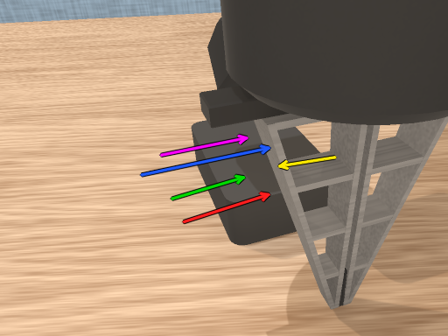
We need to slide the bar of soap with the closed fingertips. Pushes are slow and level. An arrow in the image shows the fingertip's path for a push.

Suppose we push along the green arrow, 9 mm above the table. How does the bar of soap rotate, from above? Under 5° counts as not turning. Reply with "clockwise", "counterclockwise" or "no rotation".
no rotation
